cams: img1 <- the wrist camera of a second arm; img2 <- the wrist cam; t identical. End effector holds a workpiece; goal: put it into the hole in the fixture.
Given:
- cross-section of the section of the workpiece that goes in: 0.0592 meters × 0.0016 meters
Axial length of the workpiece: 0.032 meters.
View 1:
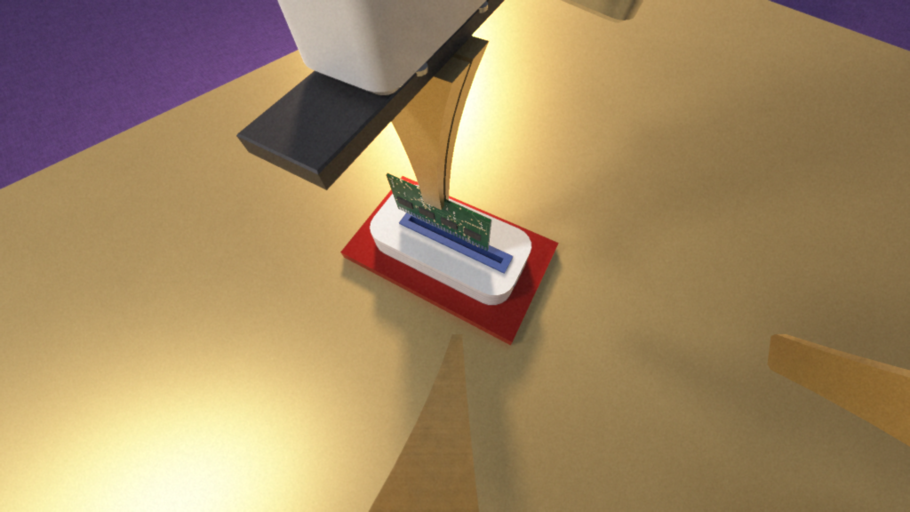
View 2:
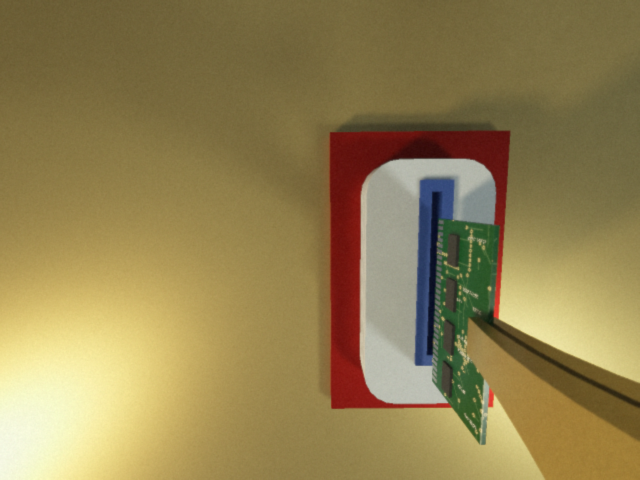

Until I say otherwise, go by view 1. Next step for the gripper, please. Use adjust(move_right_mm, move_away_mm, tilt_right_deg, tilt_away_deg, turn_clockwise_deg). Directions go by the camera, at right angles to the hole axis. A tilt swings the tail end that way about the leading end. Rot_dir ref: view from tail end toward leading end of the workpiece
adjust(6.8, -4.7, 2, 4, -1)
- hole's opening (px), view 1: (454, 238)
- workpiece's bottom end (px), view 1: (441, 228)
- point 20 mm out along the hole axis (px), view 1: (453, 219)
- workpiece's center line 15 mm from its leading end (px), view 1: (439, 214)
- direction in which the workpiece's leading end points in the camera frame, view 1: [0.04, 0.41, 0.91]
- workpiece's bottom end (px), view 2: (437, 301)
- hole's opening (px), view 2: (434, 276)
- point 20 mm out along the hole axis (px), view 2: (457, 291)
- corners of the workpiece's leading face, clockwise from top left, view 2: (438, 221), (442, 221), (435, 377), (431, 378)
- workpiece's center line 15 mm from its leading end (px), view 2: (457, 316)
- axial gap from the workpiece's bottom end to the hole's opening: 4.5 mm
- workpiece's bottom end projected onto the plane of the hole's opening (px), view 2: (432, 298)
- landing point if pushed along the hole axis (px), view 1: (442, 232)

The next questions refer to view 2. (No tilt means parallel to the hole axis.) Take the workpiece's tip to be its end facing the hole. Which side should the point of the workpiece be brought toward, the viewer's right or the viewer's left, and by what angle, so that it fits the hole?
The viewer's right, 4°

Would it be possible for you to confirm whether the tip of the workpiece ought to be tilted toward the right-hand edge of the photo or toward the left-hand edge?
It ought to be tilted toward the right-hand edge.

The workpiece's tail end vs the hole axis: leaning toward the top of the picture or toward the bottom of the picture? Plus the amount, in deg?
0°
